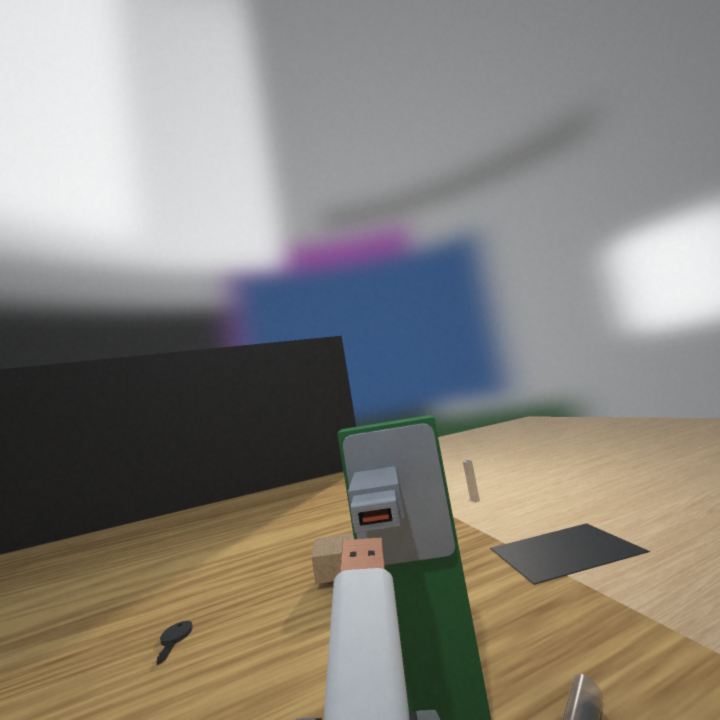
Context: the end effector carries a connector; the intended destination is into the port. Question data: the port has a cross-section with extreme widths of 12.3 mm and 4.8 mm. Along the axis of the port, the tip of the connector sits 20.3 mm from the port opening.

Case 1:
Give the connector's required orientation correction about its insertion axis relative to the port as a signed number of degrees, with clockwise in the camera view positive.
-6°
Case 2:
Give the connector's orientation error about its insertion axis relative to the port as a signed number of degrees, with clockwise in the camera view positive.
6°
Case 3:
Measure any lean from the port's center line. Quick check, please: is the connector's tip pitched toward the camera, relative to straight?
Yes
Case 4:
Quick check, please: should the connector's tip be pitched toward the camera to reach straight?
No
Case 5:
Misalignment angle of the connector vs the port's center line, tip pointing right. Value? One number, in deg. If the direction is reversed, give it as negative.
-6
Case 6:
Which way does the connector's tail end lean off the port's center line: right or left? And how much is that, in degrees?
right, 6°
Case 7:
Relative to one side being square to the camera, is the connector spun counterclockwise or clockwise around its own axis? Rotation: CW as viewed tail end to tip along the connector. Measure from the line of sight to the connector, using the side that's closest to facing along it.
counterclockwise
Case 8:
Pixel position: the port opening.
(375, 516)
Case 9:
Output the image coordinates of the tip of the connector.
(362, 544)
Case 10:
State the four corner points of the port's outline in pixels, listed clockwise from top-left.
(357, 512), (390, 507), (392, 521), (359, 526)
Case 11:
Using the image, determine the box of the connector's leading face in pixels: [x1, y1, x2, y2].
[342, 537, 382, 551]
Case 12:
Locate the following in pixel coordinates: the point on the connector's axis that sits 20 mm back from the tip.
(363, 608)
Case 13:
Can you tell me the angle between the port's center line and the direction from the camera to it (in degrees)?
20°
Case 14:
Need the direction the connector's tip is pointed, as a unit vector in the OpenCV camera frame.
[-0.01, -0.24, 0.97]
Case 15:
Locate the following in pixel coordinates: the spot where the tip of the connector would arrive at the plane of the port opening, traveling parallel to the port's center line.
(365, 518)
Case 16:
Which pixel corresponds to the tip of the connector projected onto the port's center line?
(374, 542)
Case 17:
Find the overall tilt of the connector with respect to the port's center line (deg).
20°
